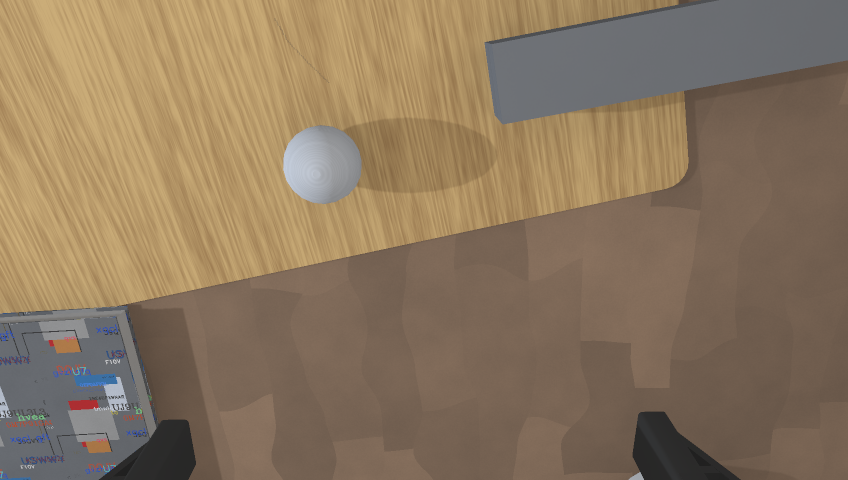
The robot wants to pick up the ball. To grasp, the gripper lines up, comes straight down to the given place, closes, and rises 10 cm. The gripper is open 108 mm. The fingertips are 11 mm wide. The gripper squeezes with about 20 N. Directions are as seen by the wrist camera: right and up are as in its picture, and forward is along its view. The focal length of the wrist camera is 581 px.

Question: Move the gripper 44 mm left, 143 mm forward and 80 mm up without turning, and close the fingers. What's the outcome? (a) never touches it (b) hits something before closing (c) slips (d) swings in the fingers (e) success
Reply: e
